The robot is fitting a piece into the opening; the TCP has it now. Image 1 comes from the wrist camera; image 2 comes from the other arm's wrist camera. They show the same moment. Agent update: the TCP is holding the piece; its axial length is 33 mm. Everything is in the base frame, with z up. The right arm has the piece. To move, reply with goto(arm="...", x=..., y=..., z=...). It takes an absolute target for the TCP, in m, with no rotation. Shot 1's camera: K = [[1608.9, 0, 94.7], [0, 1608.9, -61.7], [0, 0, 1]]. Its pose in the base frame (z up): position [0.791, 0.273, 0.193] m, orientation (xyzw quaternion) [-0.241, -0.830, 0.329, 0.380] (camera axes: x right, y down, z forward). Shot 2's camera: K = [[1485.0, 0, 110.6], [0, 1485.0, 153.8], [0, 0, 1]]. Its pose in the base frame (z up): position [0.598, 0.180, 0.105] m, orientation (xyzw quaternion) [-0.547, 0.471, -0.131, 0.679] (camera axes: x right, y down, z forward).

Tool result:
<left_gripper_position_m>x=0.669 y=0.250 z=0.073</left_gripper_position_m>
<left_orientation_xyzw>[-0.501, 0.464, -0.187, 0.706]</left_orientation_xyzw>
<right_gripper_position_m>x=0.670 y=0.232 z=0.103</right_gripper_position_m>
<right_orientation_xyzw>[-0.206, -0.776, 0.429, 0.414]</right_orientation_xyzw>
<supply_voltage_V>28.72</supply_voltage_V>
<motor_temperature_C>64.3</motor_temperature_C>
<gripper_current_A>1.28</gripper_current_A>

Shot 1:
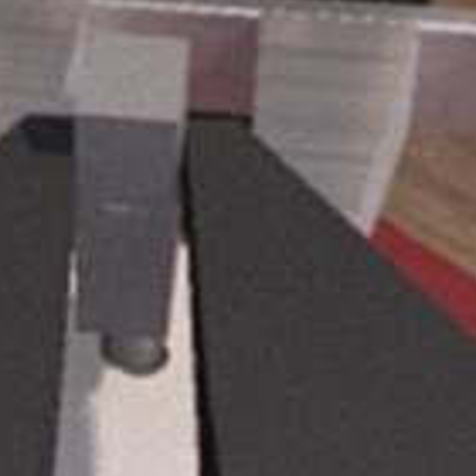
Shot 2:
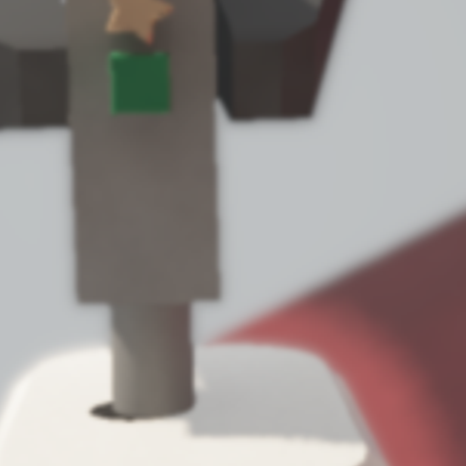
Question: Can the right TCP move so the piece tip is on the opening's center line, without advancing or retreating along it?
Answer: goto(arm="right", x=0.670, y=0.233, z=0.104)
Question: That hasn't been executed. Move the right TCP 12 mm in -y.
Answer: goto(arm="right", x=0.670, y=0.220, z=0.103)
